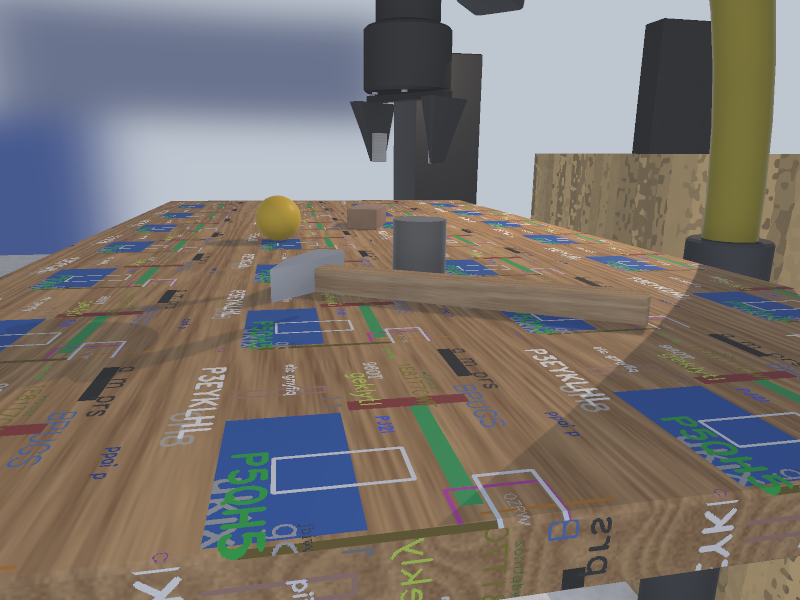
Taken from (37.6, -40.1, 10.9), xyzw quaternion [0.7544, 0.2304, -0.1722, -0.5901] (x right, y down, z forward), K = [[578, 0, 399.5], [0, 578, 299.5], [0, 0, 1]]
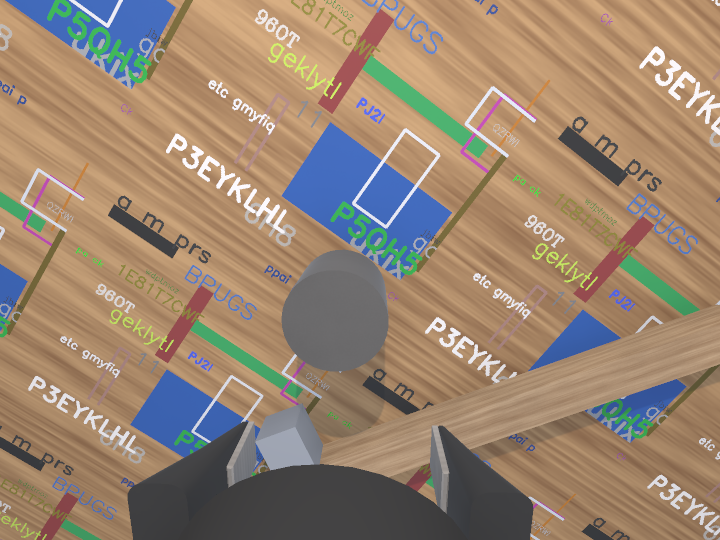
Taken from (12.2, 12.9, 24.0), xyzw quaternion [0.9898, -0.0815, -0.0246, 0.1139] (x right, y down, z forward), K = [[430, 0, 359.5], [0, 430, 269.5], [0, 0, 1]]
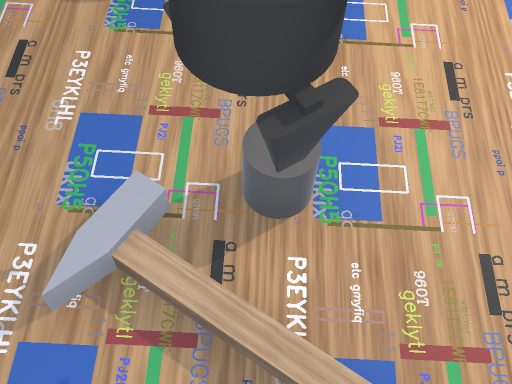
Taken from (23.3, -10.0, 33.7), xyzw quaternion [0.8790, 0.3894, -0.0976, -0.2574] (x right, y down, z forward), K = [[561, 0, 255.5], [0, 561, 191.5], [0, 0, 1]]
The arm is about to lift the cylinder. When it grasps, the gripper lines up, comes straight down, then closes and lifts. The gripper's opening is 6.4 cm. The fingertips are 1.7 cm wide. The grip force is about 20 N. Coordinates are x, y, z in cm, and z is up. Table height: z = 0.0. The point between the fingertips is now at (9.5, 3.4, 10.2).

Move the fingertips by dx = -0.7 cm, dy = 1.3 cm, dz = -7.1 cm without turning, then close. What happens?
It's held firmly, and lifts cleanly.
